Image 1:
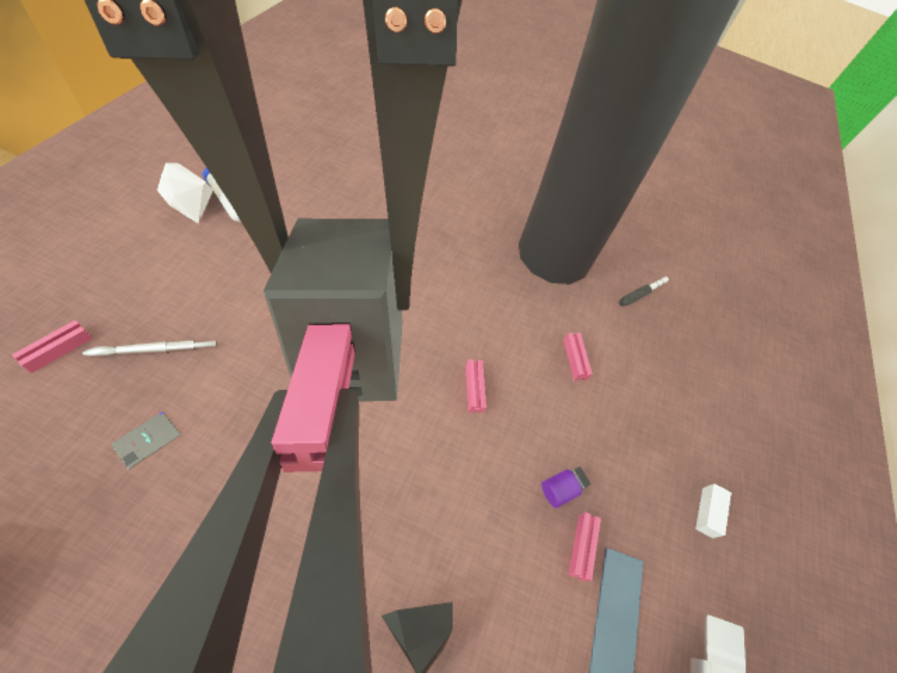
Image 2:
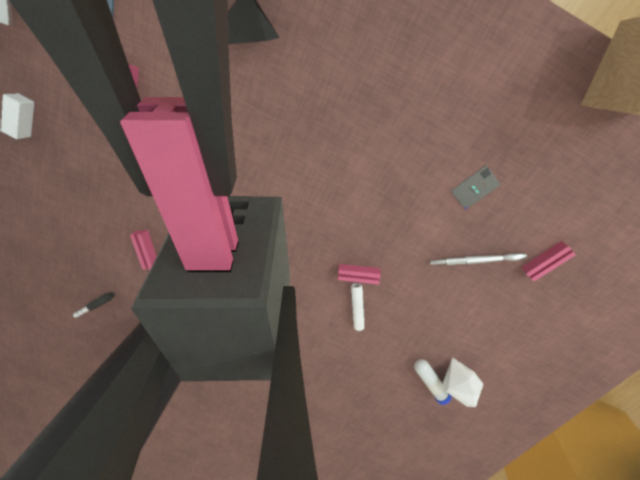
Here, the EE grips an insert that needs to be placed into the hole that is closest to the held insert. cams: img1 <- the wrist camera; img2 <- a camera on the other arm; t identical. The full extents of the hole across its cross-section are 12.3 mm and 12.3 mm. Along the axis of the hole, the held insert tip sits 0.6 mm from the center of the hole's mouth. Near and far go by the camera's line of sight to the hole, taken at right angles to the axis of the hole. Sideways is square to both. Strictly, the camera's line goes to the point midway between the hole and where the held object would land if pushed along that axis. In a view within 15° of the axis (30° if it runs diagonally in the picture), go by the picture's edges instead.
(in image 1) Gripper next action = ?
It's lined up and straight, so push it straight in.
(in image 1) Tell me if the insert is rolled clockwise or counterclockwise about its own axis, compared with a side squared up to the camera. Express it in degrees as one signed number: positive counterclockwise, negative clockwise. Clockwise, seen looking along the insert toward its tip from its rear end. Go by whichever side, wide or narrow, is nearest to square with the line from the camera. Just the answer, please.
19
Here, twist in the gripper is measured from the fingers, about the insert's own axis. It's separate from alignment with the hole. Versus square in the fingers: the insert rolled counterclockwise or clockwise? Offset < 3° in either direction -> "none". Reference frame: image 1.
none
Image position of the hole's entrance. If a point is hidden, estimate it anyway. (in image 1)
[332, 338]
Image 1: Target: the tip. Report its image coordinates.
[332, 339]
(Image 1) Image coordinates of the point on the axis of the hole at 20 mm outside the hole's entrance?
[320, 386]
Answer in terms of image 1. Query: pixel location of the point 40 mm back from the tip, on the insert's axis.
[305, 450]
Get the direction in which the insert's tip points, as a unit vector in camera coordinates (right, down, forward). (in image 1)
[-0.05, -0.66, 0.75]
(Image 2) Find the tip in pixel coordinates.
[213, 254]
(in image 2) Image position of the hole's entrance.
[213, 256]
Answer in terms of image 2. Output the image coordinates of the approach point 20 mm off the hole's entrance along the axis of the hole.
[195, 200]
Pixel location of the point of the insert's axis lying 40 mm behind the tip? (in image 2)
[167, 118]
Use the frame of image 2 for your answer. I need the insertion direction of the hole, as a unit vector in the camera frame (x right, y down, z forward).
[-0.02, 0.72, 0.70]
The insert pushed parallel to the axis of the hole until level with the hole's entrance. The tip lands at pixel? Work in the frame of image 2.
[213, 256]
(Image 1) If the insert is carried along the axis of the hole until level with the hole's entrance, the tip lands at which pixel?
[332, 338]
